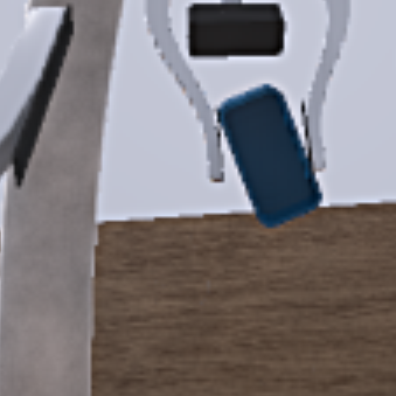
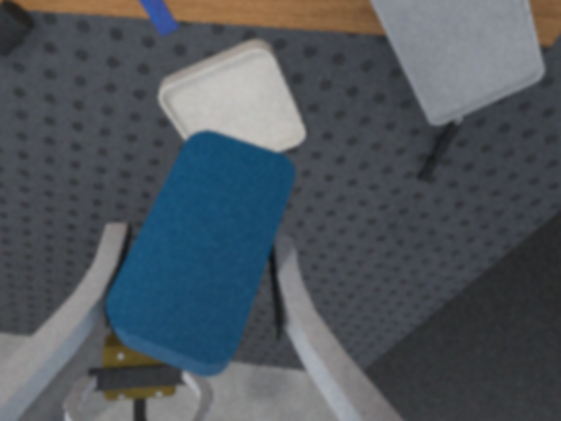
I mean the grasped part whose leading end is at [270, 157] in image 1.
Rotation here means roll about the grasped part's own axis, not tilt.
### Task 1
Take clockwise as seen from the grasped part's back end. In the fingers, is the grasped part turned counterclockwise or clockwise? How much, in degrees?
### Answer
17 degrees clockwise
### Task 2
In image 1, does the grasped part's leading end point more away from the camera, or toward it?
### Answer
toward
